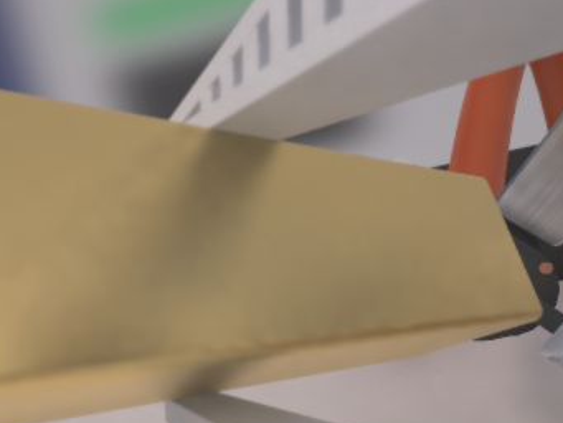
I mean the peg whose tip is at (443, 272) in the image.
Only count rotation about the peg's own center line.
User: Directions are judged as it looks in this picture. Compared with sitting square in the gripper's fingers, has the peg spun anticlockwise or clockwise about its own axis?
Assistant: anticlockwise
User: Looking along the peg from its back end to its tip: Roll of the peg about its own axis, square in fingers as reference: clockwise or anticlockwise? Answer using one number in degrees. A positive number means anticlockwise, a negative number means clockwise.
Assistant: 21
